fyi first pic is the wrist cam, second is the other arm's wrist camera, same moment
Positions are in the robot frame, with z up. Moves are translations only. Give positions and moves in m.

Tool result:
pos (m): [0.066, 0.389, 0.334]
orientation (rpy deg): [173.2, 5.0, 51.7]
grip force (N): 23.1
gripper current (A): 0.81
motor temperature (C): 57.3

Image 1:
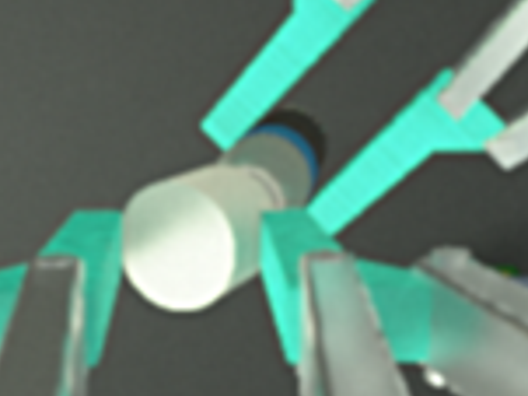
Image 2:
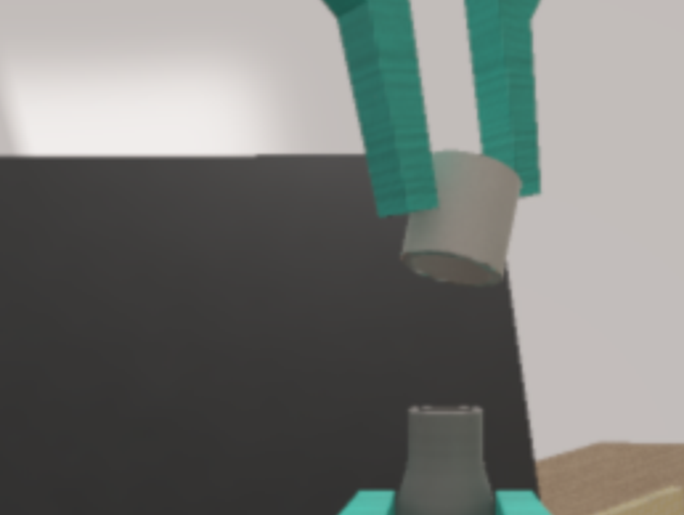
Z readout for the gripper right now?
0.334 m
